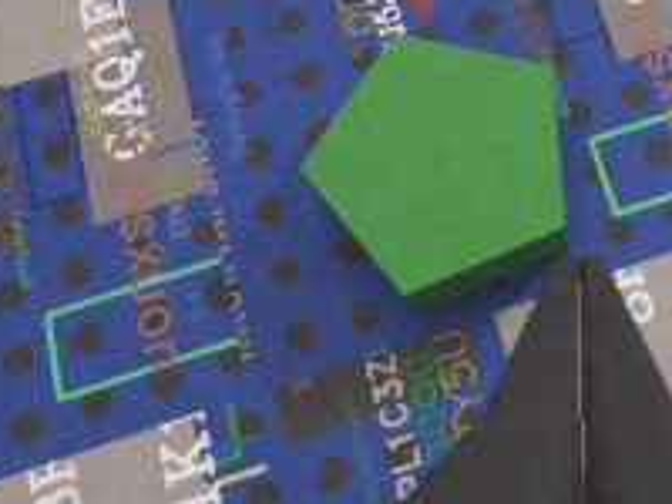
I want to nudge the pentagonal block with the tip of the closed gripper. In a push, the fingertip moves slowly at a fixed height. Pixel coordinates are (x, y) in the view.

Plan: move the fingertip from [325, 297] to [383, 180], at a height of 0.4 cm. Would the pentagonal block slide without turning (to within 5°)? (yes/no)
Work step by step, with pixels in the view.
In the view, it goes mostly up.
The center of mass is at [449, 168]. Projected to the push's height, it's at [453, 178].
The push's line passes left of the center of mass.
Pushing up, left of the center of mass, turns it clockwise.
Answer: no
